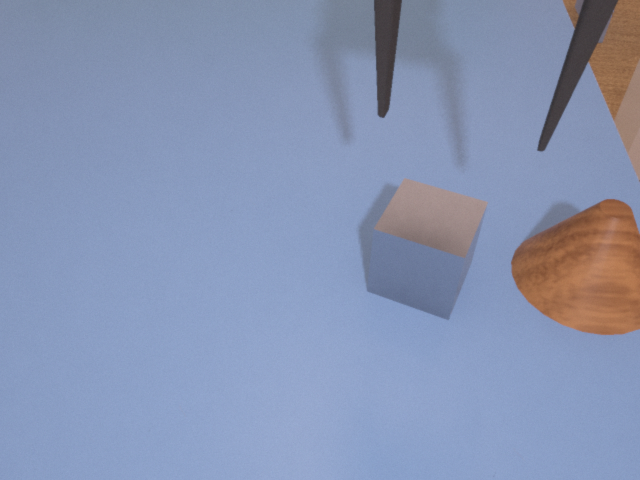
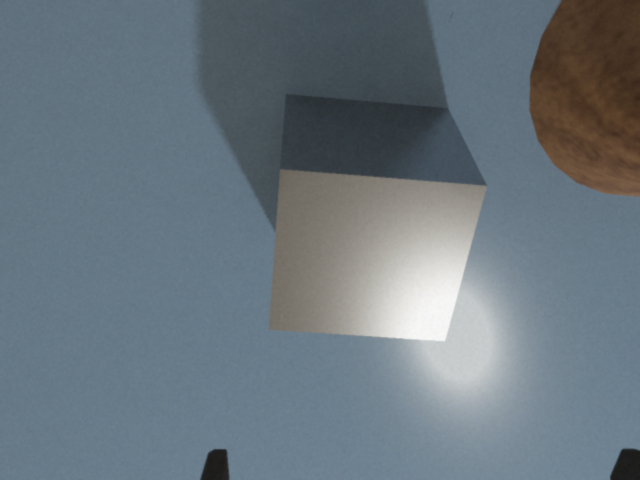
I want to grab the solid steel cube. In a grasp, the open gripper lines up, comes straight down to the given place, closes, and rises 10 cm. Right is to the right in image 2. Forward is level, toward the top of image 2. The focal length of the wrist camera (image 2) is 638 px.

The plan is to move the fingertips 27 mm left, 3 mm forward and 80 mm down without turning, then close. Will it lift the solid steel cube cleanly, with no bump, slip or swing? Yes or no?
No

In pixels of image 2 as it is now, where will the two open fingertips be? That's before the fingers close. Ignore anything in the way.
(158, 217) and (407, 219)

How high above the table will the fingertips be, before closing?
25 mm

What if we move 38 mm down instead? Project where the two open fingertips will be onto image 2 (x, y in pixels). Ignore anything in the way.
(245, 325) and (549, 326)

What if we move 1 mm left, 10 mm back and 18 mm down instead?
(237, 421) and (565, 421)

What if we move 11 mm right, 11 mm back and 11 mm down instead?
(295, 452) and (635, 452)

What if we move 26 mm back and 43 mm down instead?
(253, 391) and (523, 391)
